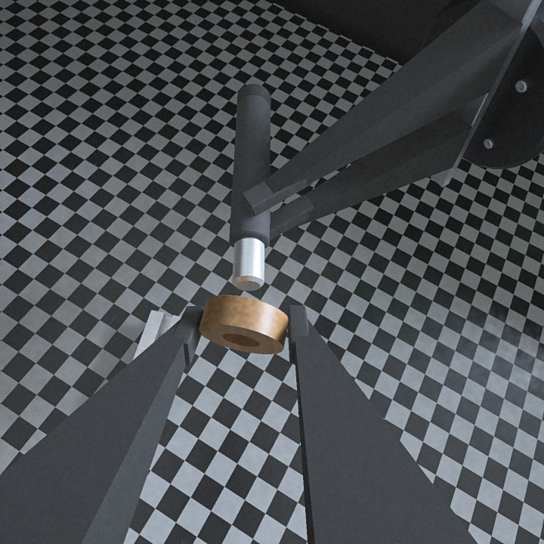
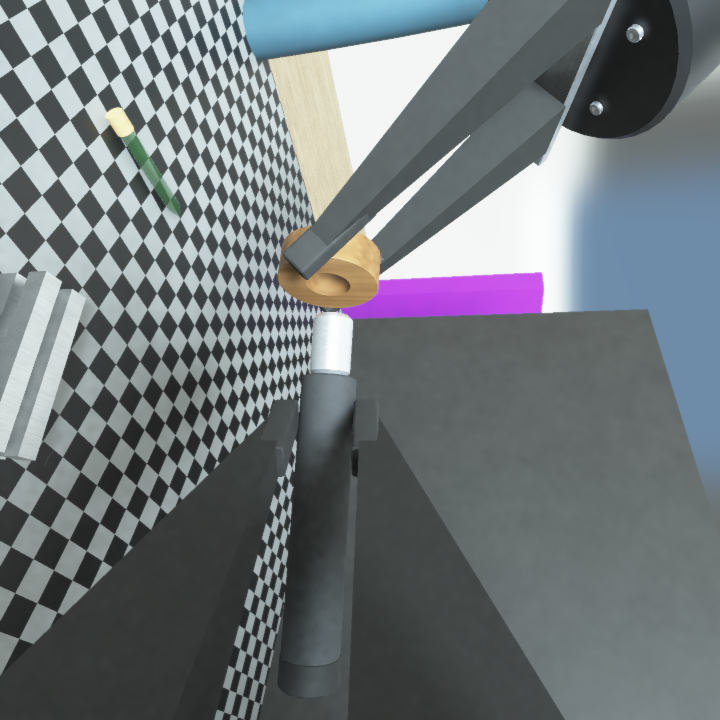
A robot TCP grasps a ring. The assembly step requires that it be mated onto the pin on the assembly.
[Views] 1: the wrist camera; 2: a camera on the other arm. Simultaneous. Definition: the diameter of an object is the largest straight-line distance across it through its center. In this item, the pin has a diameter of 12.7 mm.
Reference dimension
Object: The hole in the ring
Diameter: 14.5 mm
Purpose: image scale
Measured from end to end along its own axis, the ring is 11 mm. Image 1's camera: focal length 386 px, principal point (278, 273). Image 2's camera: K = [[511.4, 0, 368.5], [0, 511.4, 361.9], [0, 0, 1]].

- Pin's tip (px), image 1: (248, 286)
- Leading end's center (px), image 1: (247, 312)
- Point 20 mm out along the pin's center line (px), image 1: (246, 334)
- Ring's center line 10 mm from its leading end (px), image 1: (241, 337)
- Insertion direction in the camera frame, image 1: [-0.01, -0.89, 0.45]
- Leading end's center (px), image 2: (328, 284)
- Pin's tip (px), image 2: (333, 316)
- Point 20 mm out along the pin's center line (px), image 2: (337, 256)
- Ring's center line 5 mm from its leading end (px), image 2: (329, 271)
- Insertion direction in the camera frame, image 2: [-0.05, 0.98, -0.17]
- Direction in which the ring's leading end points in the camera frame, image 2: [-0.07, 0.93, -0.37]
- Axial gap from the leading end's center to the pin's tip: 10 mm
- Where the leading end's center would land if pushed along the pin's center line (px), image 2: (325, 315)
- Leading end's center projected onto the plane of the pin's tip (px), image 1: (248, 288)

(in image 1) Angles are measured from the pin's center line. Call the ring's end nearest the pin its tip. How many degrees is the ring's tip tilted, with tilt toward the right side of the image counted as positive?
11°

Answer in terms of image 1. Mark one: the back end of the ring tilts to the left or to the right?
left

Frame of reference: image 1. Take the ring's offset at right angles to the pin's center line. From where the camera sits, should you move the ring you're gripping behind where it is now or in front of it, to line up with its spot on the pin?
In front

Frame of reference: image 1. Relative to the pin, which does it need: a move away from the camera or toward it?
toward

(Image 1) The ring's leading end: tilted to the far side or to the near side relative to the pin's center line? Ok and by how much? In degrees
Near side, 1 deg
